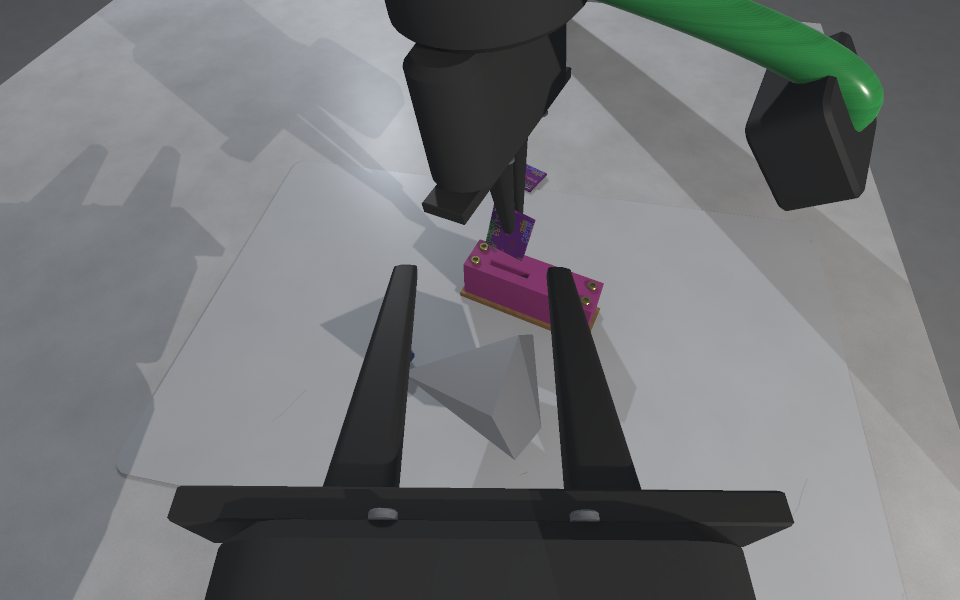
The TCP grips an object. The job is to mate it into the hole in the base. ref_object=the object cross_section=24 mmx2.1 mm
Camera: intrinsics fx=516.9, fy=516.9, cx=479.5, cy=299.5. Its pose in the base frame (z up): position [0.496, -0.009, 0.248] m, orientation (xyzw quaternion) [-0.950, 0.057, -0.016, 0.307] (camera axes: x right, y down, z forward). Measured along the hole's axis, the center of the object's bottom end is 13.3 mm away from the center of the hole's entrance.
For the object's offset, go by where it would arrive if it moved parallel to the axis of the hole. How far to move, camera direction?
2.2 mm toward the camera.
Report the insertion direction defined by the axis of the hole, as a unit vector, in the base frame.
[0.00, 0.00, -1.00]
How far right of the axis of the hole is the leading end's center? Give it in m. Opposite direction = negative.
-0.0034
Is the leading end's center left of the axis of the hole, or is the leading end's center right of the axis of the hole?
left
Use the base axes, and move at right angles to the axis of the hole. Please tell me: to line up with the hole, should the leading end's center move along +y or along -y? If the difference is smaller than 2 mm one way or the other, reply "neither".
-y
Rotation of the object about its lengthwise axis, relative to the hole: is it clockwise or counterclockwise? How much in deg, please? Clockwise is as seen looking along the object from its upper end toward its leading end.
clockwise, 3°
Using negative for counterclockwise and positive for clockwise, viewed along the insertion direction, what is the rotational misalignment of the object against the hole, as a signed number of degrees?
+3°
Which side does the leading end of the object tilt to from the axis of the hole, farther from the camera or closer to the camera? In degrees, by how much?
closer, 2°
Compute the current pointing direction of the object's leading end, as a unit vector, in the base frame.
[-0.15, 0.00, -0.99]
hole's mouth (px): [508, 268]
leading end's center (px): [504, 251]
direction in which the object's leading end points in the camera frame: [-0.14, 0.59, 0.79]
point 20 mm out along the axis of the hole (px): [510, 246]
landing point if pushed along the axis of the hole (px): [503, 265]
